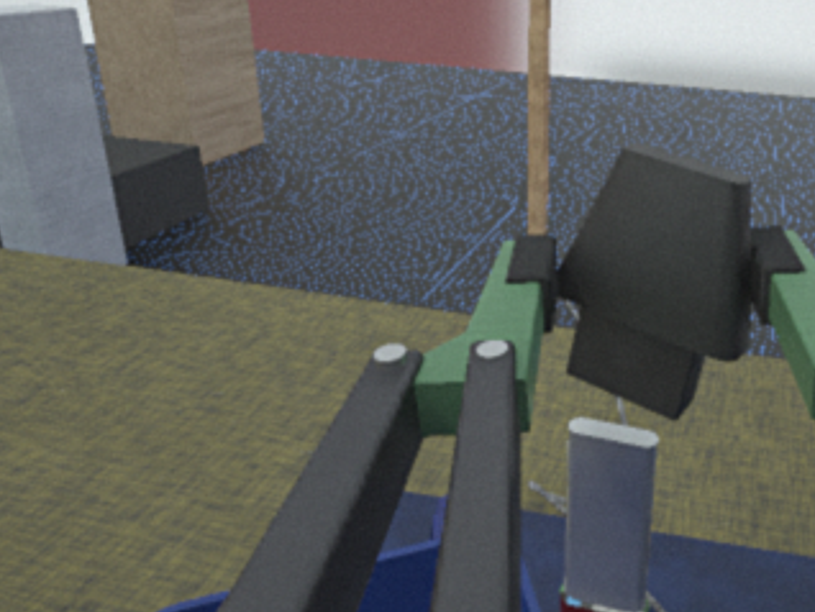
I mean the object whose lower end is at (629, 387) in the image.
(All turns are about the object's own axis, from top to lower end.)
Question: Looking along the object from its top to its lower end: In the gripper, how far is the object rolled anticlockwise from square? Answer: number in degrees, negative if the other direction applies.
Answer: -26
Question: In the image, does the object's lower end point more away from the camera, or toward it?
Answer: Away
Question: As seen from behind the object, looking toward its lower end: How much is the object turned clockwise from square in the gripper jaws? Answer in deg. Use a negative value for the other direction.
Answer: +26
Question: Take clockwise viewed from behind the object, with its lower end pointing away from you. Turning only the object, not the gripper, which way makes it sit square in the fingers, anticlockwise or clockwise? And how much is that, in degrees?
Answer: Anticlockwise, 26°
